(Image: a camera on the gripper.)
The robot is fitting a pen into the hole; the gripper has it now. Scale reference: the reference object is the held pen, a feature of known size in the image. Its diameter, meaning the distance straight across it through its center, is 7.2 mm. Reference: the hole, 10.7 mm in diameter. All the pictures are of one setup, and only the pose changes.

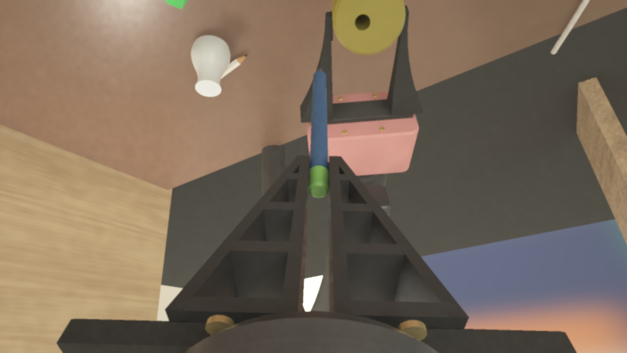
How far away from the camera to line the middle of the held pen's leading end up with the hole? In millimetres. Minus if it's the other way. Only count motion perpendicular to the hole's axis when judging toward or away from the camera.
-5.7

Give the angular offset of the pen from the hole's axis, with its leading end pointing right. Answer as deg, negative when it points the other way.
-0.1

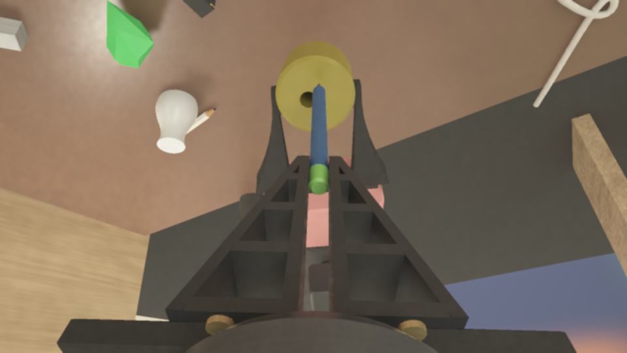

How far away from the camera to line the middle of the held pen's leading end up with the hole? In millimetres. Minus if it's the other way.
11.5

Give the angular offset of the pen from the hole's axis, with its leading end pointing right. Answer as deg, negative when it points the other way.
-0.5

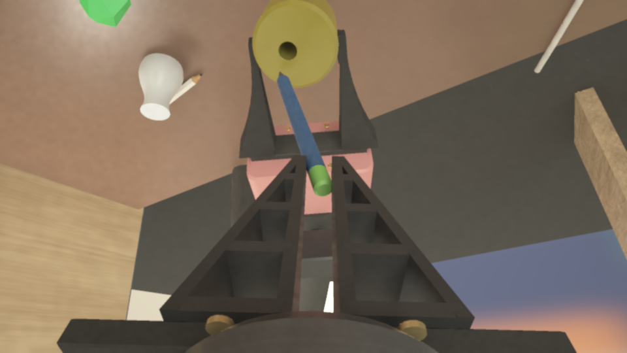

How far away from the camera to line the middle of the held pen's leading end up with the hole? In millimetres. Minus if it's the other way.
-12.1

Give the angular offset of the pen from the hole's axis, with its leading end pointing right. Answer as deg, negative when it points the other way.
-12.8

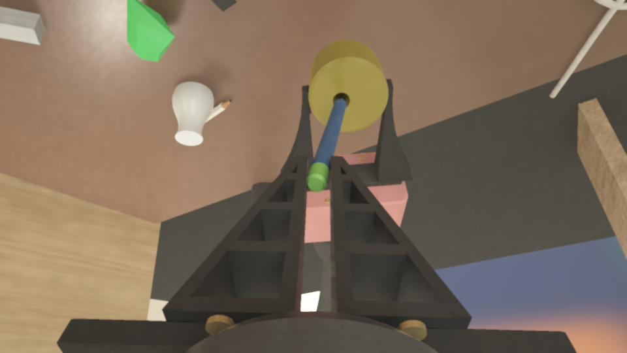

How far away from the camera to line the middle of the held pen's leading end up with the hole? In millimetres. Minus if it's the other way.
3.1

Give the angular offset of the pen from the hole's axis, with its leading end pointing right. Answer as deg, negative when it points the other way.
6.0

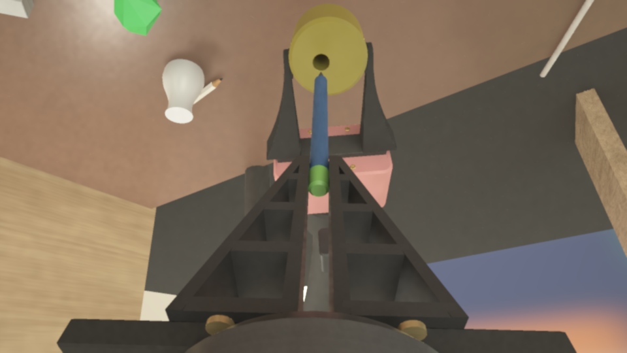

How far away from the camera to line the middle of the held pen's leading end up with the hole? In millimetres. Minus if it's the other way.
0.0

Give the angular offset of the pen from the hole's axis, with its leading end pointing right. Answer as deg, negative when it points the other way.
0.0

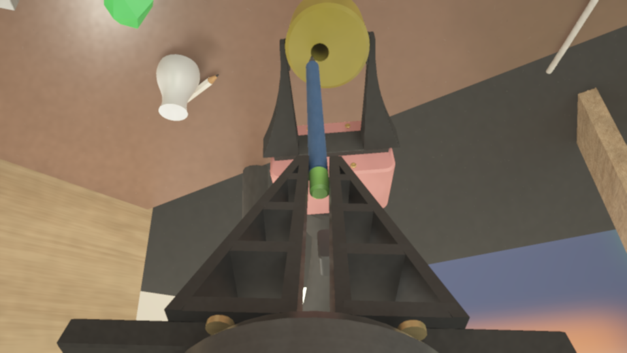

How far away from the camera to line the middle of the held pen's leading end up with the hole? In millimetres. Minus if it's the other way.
-0.4

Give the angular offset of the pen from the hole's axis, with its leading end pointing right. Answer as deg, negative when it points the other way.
-3.3

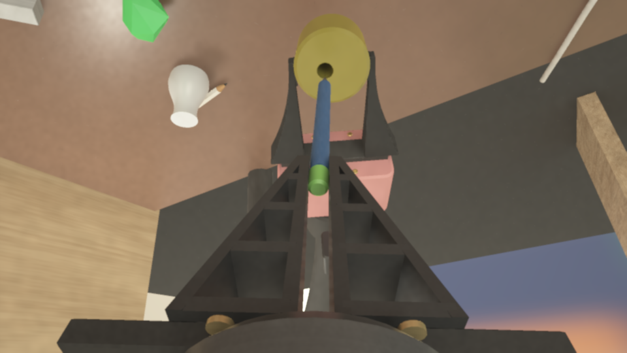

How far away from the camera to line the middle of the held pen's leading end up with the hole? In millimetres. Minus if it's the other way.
3.9

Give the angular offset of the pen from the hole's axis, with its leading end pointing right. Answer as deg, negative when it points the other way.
1.0
